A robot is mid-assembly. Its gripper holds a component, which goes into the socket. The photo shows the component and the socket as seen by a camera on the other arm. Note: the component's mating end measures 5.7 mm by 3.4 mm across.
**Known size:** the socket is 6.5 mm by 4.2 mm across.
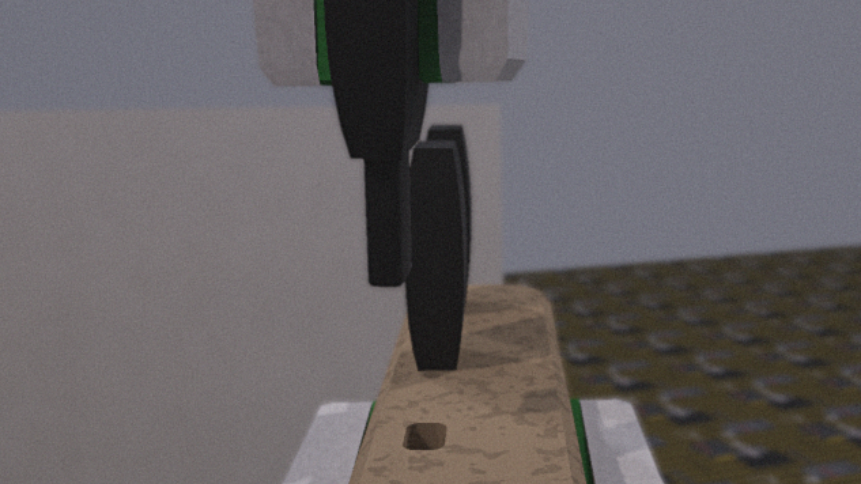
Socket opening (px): (425, 435)
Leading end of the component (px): (390, 276)
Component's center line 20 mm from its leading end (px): (384, 70)
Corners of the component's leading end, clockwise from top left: (380, 265), (413, 266), (401, 288), (365, 287)
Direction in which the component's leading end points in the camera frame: [0.00, 0.96, 0.26]
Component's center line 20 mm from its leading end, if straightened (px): (384, 67)
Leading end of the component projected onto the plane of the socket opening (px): (394, 442)
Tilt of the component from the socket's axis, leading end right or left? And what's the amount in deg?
0°
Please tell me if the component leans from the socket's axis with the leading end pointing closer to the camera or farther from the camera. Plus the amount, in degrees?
Farther, 7°
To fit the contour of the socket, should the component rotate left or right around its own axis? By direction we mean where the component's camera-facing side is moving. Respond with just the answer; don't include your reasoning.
Right
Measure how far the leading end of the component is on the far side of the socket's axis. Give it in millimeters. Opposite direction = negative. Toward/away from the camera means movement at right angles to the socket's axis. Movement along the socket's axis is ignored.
-1
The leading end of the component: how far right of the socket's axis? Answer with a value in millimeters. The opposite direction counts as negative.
-3
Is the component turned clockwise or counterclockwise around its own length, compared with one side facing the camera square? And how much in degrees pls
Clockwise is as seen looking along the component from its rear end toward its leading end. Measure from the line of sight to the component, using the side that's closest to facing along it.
Clockwise, 14°
